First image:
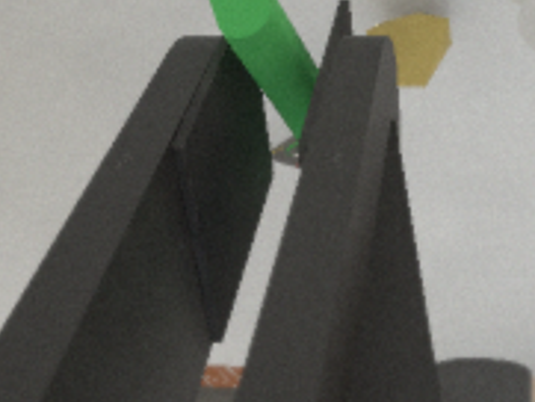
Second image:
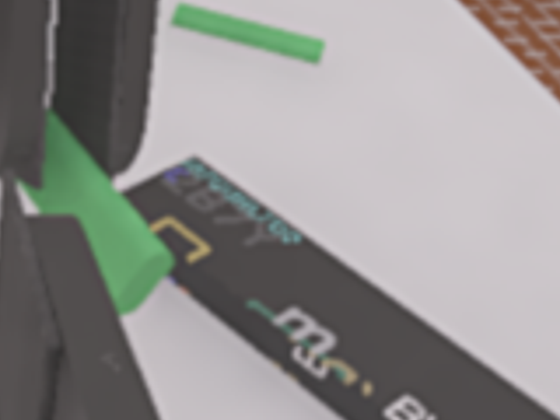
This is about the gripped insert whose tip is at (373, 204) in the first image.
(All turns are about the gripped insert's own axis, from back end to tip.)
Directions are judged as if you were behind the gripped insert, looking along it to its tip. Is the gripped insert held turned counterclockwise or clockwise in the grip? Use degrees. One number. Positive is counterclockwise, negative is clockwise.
23.0

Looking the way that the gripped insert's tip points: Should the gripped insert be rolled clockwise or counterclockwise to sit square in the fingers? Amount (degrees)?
Clockwise, 23.0°

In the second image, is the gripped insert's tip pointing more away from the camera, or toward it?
Toward

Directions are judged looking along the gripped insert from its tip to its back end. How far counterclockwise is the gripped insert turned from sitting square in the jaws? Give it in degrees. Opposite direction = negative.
-23.0
